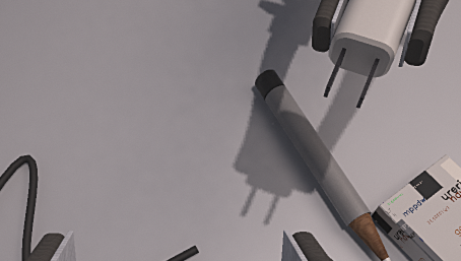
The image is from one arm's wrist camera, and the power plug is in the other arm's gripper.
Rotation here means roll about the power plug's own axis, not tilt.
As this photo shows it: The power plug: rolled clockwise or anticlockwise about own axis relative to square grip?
clockwise
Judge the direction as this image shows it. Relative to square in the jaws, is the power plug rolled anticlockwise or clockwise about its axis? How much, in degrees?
clockwise, 8 degrees
